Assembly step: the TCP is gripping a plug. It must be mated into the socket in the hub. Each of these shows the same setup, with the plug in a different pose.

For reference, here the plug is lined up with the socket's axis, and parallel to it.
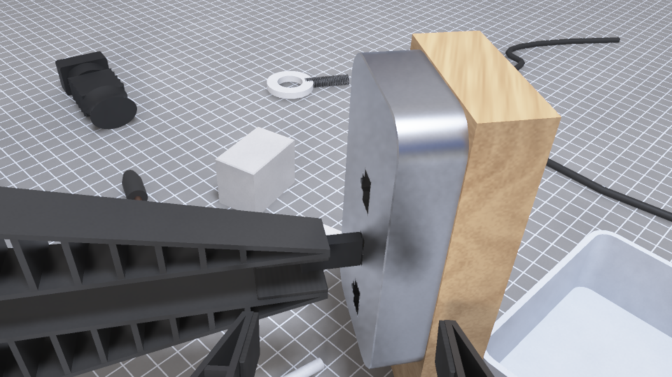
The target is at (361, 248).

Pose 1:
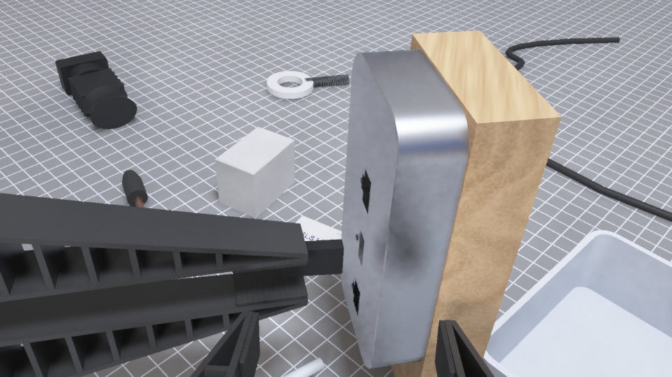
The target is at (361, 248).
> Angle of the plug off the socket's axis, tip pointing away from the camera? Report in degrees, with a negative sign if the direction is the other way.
-3

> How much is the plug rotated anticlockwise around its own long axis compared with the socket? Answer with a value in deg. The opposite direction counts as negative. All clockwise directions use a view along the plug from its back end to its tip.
3

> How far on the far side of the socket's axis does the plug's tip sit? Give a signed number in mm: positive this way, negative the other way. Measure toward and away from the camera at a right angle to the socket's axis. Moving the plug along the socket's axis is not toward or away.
-1.6

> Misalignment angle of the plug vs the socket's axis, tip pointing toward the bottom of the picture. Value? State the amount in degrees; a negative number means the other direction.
3

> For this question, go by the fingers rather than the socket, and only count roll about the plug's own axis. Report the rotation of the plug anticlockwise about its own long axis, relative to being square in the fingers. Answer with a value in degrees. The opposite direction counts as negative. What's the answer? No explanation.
0
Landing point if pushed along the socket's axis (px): (362, 254)

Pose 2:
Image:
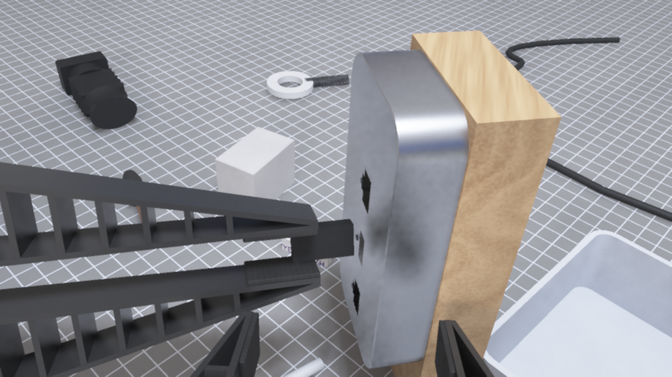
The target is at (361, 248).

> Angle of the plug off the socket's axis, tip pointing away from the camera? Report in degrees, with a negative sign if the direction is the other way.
0

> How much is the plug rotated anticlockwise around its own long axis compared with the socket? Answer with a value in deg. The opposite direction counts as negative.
20

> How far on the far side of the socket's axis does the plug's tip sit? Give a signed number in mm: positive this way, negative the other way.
-3.3

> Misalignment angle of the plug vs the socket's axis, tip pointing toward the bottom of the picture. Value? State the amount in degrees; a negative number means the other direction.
0

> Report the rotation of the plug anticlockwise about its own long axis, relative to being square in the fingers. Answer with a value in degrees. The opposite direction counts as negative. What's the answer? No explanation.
0
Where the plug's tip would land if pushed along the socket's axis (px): (362, 236)

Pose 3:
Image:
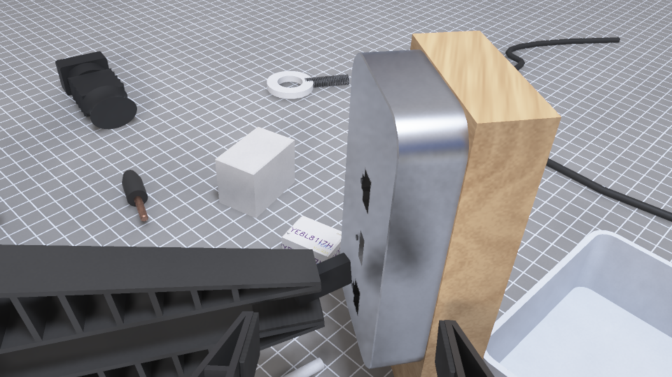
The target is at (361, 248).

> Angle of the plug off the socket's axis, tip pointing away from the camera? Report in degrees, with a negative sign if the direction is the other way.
7

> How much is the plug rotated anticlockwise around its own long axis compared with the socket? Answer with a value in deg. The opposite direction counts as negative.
0

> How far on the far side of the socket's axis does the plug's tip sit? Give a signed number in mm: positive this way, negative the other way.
6.4

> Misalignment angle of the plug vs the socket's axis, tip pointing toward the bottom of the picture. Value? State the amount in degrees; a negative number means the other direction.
-16

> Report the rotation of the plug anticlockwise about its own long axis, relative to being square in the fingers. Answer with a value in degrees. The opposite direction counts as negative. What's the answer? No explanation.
0
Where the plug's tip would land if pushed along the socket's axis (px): (359, 266)
